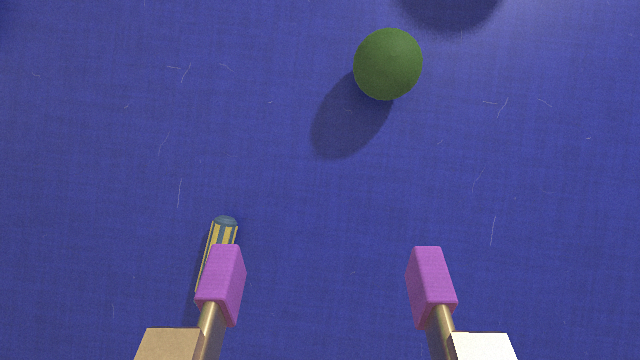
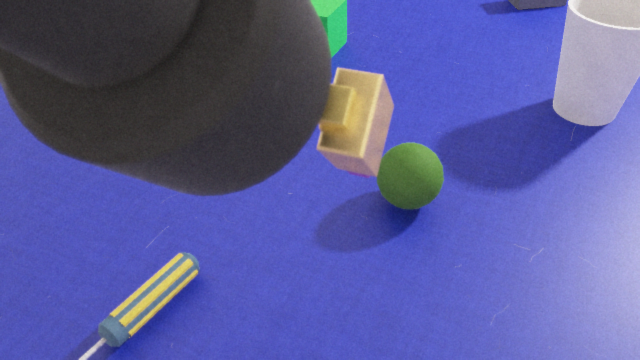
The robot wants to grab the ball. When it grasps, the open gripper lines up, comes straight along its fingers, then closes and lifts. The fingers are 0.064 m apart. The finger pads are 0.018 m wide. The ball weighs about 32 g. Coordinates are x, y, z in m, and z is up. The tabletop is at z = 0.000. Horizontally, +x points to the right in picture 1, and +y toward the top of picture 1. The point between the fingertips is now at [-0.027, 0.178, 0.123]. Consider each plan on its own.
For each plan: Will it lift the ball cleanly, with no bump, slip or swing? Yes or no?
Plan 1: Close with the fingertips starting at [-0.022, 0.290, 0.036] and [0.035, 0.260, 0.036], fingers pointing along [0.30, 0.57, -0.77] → No
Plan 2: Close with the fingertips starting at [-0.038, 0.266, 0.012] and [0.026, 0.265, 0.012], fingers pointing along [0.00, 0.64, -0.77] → No
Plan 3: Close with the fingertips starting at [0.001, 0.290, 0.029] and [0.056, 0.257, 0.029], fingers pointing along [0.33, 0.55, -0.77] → No
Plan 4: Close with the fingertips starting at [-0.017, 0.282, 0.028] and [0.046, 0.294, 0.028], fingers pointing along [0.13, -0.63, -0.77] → Yes
